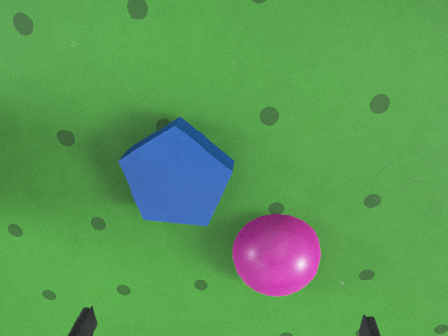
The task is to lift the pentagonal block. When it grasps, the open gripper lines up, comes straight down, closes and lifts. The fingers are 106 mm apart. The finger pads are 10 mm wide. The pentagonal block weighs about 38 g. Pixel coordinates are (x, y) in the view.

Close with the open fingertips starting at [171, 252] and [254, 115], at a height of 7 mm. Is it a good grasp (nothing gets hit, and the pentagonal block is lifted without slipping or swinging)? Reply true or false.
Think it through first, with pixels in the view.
Way in: clear.
The fingers overlap it by 9 mm from their tips.
Width at the pads: 46 mm
Once gripped, the pads press on it about 20° from head-on.
Weight: about 38 g
Center of mass: [178, 177], 20 mm horizontally from the middle of where it's gripped
The pads can hold that.
Answer: true
